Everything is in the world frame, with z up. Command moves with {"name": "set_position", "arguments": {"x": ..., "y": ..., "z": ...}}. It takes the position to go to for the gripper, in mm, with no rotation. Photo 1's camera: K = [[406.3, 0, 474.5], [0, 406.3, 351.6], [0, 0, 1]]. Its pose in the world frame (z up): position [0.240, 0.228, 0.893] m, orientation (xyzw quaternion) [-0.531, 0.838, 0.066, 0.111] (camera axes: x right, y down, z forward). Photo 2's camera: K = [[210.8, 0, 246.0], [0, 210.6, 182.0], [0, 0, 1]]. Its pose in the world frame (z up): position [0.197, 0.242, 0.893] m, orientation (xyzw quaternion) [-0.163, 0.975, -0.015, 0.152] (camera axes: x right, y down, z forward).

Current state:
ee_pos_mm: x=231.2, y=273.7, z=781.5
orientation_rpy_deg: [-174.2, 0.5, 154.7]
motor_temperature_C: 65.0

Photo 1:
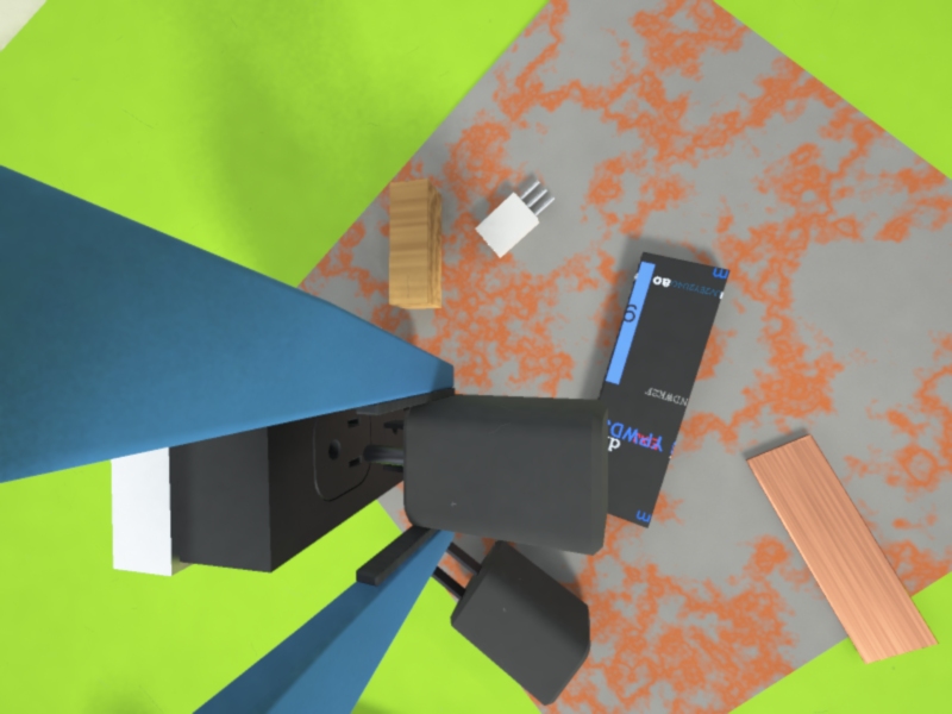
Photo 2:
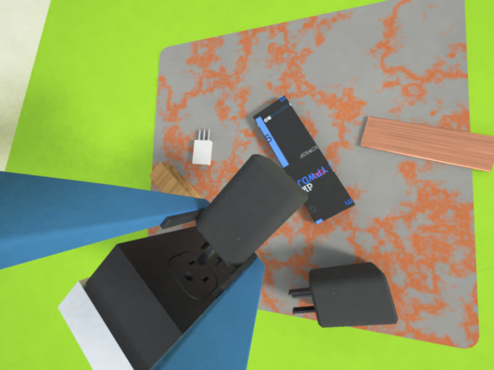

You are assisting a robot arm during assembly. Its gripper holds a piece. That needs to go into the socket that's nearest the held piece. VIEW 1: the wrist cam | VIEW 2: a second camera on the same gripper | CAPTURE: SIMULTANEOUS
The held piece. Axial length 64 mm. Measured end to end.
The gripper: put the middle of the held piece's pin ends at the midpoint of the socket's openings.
{"name": "set_position", "arguments": {"x": 236.1, "y": 285.4, "z": 779.0}}
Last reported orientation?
[-174.2, 0.5, 154.7]
